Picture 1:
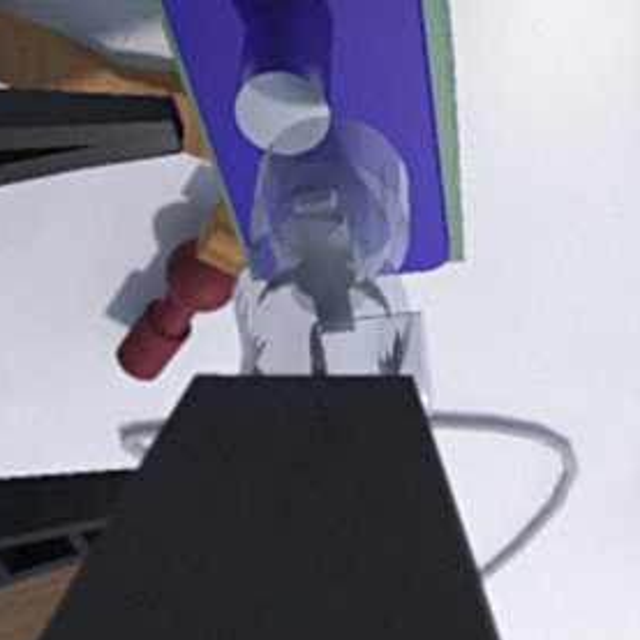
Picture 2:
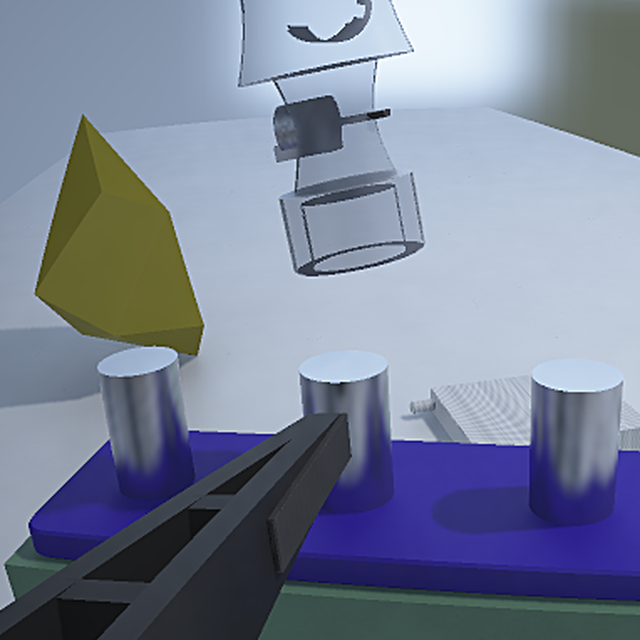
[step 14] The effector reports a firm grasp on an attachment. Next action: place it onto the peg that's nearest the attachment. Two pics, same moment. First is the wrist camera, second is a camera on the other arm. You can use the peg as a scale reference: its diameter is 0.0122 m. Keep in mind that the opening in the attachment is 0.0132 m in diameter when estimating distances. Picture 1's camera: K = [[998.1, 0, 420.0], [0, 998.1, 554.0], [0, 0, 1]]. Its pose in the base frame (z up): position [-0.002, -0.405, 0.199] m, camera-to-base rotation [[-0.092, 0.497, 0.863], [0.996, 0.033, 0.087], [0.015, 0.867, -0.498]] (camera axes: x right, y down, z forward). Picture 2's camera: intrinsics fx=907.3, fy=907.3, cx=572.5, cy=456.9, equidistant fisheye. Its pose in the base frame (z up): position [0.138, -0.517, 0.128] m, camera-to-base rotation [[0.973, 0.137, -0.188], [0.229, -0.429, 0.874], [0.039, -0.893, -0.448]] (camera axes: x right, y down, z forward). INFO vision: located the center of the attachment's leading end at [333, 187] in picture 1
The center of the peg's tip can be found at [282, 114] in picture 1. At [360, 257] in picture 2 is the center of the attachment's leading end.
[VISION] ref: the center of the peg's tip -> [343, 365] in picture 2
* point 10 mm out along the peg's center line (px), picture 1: [278, 166]
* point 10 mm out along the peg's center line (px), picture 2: [339, 295]
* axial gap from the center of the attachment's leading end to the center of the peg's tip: 13 mm

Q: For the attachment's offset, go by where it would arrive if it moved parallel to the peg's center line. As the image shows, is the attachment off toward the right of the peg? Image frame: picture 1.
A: Yes
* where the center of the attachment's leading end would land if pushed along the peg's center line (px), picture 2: [363, 348]

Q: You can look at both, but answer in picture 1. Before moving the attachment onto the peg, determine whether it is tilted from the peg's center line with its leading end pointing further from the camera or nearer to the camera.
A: further

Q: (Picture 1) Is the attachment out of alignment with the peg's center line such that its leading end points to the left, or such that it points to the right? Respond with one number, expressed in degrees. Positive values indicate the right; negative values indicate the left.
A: 1

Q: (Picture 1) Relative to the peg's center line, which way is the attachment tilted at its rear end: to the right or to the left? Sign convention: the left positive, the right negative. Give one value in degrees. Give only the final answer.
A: 1
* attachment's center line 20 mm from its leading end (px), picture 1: [326, 283]
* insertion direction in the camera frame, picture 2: [-0.04, 0.89, 0.45]
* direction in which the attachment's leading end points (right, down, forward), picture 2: [0.13, 0.90, 0.42]
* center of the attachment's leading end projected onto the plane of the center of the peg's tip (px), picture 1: [336, 117]

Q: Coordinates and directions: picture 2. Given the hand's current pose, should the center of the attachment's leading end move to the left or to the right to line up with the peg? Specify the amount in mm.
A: 3 mm left
